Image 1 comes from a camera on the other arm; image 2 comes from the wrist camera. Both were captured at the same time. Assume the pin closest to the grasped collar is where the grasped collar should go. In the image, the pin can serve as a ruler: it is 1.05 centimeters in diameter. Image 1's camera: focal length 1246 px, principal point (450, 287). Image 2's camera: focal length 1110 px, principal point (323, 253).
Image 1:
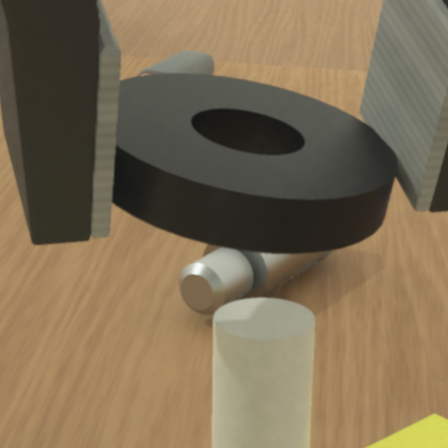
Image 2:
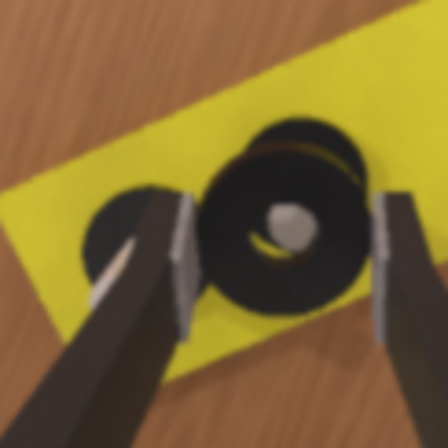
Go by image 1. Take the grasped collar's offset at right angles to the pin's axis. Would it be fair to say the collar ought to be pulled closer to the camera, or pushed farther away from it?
pulled

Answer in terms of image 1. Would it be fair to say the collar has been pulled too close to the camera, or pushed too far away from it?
pushed

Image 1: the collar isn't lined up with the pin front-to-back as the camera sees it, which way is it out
back, away from the camera

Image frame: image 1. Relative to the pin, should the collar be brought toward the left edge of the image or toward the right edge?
It should be brought toward the right edge.

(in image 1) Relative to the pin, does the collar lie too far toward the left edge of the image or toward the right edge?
It lies too far toward the left edge.

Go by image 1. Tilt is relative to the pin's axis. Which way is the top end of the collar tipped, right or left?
It's tipped right.

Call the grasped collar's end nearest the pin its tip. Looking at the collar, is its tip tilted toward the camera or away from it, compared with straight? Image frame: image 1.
away

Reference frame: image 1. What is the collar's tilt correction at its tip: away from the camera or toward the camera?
The tip needs 5° toward the camera.

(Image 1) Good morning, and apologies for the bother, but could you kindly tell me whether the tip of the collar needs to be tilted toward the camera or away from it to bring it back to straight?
Toward
